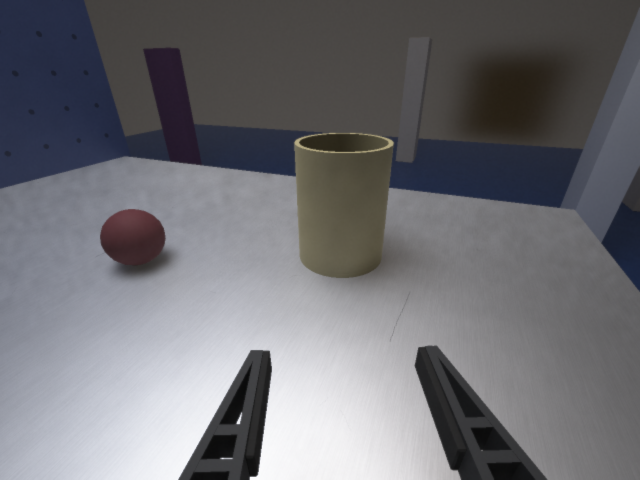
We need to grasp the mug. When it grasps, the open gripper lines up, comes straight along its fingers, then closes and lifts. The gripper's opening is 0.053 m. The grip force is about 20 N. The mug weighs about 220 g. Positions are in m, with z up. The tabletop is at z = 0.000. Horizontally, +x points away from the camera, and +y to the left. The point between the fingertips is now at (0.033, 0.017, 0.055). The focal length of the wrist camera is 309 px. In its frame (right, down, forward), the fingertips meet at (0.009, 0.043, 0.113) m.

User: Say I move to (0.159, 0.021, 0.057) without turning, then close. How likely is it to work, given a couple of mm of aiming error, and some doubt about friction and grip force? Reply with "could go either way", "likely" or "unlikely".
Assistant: unlikely
